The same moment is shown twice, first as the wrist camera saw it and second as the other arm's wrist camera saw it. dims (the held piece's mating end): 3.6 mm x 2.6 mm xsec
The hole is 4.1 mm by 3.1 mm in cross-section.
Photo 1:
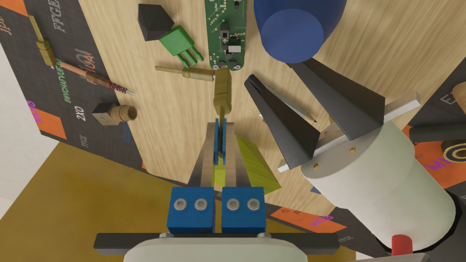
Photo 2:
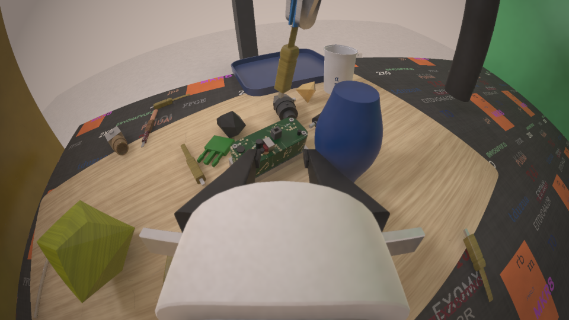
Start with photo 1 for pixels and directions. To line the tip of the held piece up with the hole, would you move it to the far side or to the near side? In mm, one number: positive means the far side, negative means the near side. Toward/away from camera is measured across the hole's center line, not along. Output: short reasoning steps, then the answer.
Photo 1: leading end at (224, 67), hole at (224, 35)
Photo 2: leading end at (280, 97), hole at (276, 129)
Let g be the gap along the axis, d the offset away from photo 1's camera, and s the offset to the right in photo 1
s ≈ 0.2 mm
In photo 1 it looks 20.5 mm out along the axis: 0.55 g + 0.83 d = 20.5
In photo 2 it looks 24.9 mm out along the axis: 0.65 g - 0.44 d - 0.62 s = 24.9
Solving: g = 38.1 mm, d = -0.6 mm
So: +0.6
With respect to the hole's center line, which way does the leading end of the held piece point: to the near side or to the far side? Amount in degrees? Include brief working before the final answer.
If it were straight, the held piece would be seen about 40° from end-on
It's seen about 35° from end-on
Its back end leans 40 - 35 = 5° to the near side, so its leading end points to the far side
So: 5° to the far side
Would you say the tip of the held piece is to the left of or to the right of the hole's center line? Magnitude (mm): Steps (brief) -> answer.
Leading end at (224, 67), hole at (224, 35)
Gap along the axis ≈ 38.0 mm
Pushed straight in, it lands at (225, 34)
Its miss has a component of 0.2 px right
Scale that way ≈ 1.32 px/mm
Offset = 0.2 / 1.32 = 0.2 mm
So: 0.2 mm right
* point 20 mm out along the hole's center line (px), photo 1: (224, 51)
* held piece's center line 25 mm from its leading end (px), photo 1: (223, 90)
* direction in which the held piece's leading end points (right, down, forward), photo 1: [0.00, -0.74, 0.68]
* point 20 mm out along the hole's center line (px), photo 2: (278, 113)
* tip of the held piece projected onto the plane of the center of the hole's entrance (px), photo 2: (277, 129)
